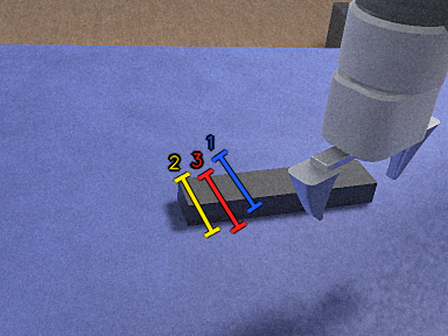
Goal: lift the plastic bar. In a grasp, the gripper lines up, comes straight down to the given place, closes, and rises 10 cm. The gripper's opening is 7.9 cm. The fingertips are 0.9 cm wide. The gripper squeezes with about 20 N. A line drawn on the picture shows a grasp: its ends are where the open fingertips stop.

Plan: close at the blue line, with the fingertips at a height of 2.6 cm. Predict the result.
The fingers miss it, and close on air.
